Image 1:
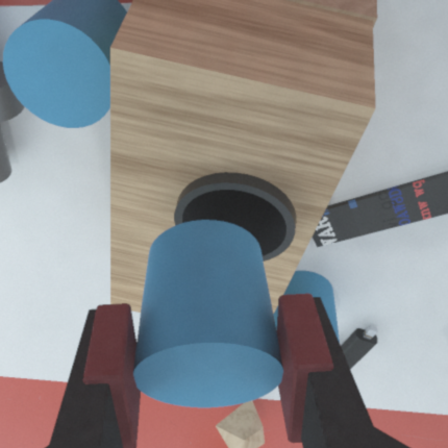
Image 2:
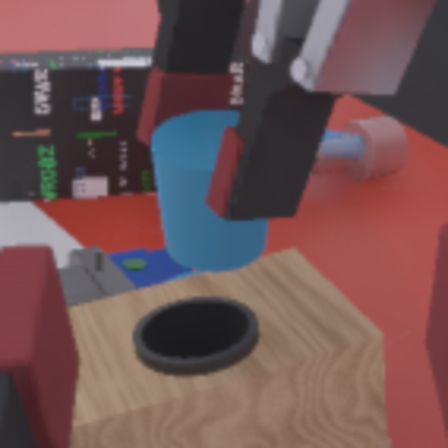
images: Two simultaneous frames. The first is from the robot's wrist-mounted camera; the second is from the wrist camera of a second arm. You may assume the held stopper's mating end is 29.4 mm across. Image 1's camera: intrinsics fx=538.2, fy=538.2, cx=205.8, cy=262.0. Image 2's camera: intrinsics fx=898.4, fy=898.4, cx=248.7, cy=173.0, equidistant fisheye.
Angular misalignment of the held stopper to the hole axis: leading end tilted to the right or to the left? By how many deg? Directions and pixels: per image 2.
5° left
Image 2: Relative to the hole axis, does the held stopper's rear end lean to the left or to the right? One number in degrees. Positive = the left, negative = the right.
-5
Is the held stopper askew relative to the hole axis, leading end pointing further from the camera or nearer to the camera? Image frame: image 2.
Further
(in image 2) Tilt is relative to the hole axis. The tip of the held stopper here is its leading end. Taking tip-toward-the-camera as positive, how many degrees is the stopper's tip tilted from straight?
-10 degrees
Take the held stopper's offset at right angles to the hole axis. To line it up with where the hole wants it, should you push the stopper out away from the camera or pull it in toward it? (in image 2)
Pull in
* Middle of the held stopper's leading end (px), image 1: (205, 257)
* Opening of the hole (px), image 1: (233, 227)
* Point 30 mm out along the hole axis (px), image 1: (217, 317)
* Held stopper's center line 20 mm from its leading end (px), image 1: (207, 328)
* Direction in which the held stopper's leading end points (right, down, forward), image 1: [-0.02, -0.80, 0.60]
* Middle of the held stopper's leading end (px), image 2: (216, 241)
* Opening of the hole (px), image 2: (194, 328)
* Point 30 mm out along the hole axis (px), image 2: (179, 229)
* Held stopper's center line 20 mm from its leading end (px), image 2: (214, 178)
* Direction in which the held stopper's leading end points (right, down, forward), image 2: [0.00, 0.86, 0.52]
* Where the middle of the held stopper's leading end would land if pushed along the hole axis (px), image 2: (224, 307)
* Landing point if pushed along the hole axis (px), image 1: (217, 195)
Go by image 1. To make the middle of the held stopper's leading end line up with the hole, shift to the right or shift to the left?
Right
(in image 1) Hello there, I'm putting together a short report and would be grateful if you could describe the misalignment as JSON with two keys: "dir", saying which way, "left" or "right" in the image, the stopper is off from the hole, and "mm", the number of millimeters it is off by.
{"dir": "left", "mm": 5.9}
